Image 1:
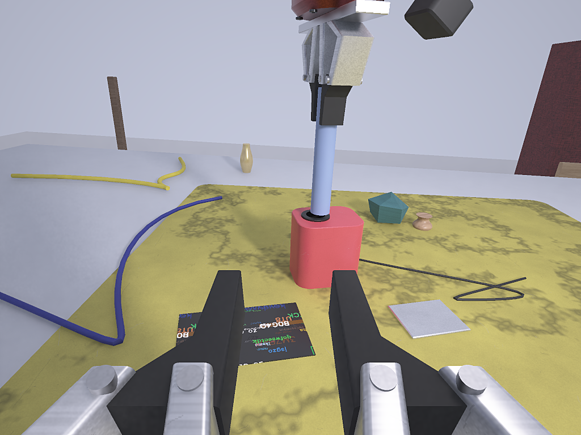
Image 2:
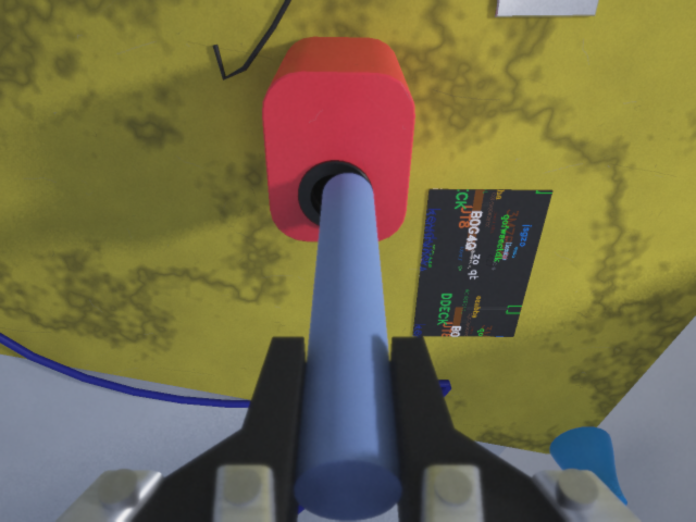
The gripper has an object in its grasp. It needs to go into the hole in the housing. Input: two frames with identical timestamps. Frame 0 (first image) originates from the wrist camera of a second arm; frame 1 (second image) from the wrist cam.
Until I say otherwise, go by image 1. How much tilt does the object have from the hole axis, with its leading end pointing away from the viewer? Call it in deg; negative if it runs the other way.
0
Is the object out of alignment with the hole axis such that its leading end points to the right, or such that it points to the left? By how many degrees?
0°
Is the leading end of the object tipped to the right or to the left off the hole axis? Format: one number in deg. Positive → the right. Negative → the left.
0
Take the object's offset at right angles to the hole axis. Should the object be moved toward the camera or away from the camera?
away from the camera
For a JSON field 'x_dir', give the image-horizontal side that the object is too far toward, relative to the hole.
right
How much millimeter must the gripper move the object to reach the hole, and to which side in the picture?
3.3 mm to the left
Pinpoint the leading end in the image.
[319, 211]
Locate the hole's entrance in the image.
[315, 214]
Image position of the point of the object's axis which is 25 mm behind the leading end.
[322, 182]
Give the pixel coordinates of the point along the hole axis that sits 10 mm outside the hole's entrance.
[316, 203]
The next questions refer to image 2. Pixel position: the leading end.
[347, 196]
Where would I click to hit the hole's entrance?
[335, 197]
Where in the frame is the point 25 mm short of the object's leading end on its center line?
[347, 239]
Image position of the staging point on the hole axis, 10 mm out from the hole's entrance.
[334, 213]
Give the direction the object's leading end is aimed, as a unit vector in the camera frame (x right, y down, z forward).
[0.00, -0.56, 0.83]
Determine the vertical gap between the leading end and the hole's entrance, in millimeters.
3.8 mm
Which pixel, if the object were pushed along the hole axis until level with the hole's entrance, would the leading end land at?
[347, 191]
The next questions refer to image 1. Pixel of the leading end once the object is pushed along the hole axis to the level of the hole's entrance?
[319, 216]
